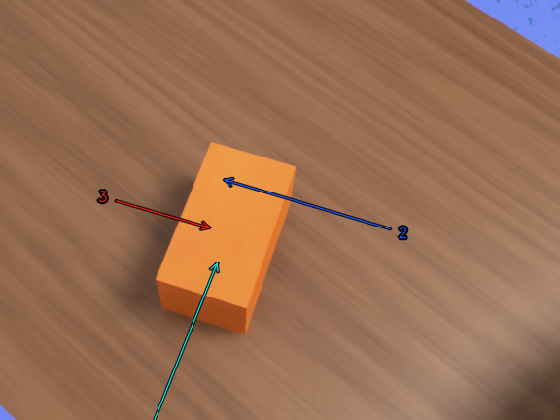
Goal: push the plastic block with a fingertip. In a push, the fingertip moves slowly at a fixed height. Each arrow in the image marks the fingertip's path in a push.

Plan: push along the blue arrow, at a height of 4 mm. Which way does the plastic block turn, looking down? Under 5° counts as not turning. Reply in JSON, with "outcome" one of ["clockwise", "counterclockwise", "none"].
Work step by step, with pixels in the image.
The push goes from (390, 229) to (224, 179).
In the image, it goes mostly left.
The center of mass is at (228, 238). Projected to the push's height, it's at (228, 249).
The push's line passes above the center of mass.
Pushing left, above the center of mass, turns it counterclockwise.
Answer: {"outcome": "counterclockwise"}
